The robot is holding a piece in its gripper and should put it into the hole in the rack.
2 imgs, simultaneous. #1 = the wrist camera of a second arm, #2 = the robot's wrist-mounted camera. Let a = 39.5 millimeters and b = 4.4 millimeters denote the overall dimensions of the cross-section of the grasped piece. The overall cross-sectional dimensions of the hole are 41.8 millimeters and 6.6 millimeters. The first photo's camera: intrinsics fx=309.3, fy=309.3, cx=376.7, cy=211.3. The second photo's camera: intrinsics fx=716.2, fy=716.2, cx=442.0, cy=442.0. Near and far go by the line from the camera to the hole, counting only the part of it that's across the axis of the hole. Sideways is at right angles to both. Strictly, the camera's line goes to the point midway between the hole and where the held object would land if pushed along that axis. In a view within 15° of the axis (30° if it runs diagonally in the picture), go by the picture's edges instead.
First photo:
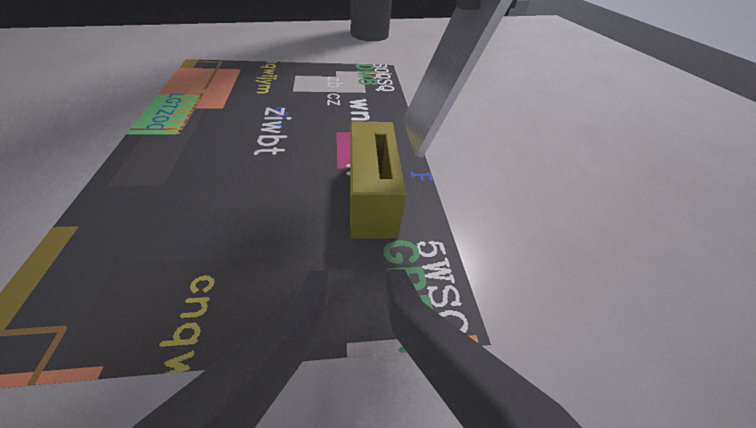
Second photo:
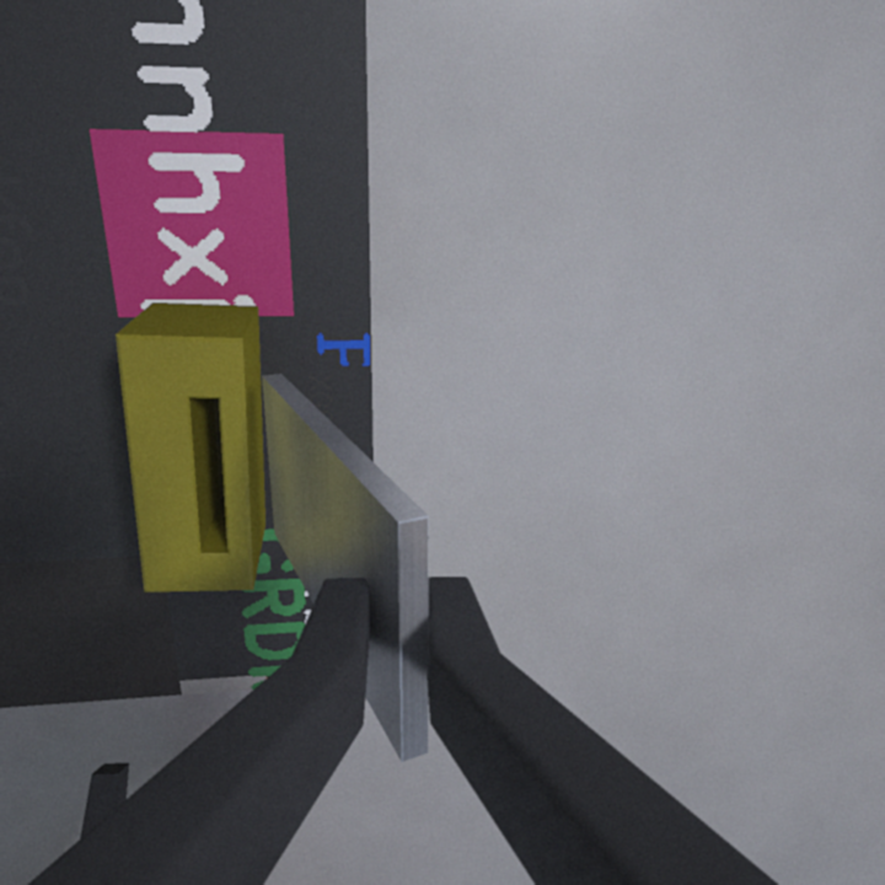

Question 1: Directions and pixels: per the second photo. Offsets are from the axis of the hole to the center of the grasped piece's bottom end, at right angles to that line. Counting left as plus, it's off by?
-13.7 mm
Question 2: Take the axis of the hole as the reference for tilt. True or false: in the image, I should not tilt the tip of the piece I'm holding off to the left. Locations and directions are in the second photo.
True
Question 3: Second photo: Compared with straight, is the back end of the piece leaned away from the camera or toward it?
Toward the camera
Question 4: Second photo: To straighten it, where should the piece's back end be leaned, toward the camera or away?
It should be leaned away from the camera.
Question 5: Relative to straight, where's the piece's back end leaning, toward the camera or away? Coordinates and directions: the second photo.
It's leaning toward the camera.
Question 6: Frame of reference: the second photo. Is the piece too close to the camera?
Yes.
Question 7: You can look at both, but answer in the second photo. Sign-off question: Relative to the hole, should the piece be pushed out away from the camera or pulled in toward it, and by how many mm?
Out away from the camera, 13.3 mm
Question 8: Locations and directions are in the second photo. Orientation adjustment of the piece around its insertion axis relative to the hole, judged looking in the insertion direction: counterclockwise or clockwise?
clockwise
